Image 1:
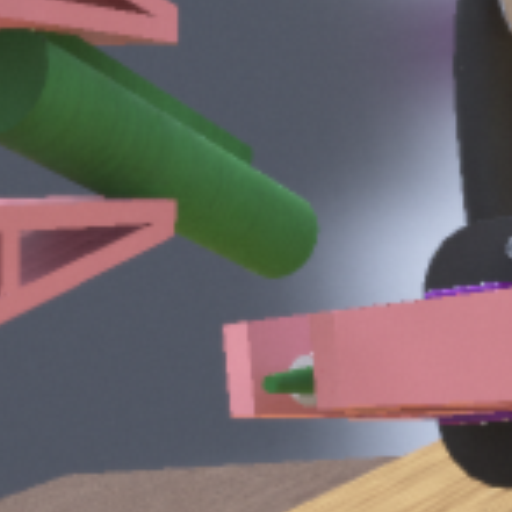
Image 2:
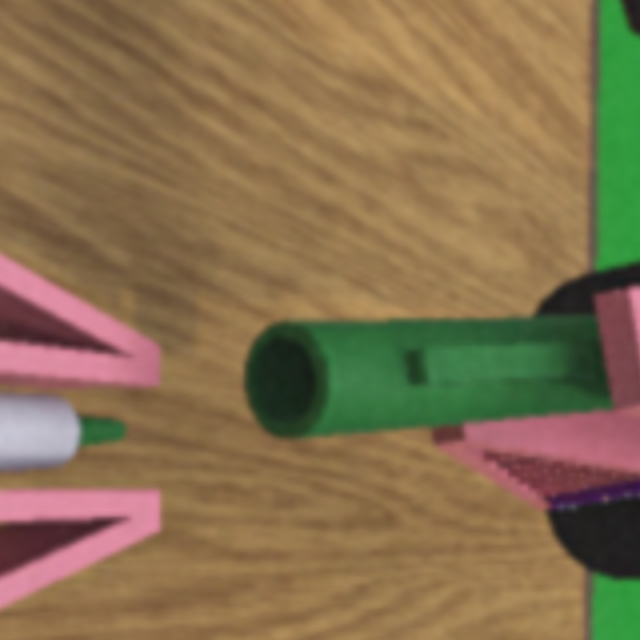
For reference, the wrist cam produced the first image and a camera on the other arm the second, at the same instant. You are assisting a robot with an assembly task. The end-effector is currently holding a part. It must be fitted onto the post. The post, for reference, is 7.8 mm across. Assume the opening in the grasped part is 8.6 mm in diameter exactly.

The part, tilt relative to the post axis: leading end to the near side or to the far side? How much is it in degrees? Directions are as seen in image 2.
12.9 degrees to the far side
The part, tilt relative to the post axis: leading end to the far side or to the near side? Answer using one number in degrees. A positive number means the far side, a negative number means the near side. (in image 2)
12.9
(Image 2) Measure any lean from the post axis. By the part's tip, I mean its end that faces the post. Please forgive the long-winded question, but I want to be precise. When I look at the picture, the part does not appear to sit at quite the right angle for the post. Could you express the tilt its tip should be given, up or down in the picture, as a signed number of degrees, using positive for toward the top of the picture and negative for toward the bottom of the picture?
+3.2°
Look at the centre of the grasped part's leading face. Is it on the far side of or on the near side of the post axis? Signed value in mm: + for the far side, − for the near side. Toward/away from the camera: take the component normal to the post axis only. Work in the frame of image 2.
-18.8
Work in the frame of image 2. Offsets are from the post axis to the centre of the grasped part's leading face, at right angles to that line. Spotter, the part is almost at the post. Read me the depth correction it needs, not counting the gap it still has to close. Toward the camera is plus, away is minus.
-18.8 mm
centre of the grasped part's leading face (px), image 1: (279, 236)
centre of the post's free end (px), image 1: (269, 384)
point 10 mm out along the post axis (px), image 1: (228, 387)
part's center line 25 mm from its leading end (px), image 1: (177, 179)
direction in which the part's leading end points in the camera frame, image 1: [0.45, 0.31, 0.84]
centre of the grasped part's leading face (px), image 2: (283, 380)
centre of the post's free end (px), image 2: (116, 430)
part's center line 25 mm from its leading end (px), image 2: (445, 371)
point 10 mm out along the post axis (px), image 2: (172, 429)
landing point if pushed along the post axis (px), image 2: (276, 380)
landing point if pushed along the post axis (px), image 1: (285, 236)
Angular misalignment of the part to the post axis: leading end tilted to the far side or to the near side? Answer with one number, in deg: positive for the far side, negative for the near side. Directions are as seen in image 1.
1.5
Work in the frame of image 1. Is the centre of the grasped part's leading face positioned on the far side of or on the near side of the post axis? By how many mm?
2.5 mm to the near side
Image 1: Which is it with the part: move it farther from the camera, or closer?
Move it farther from the camera, 2.5 mm.
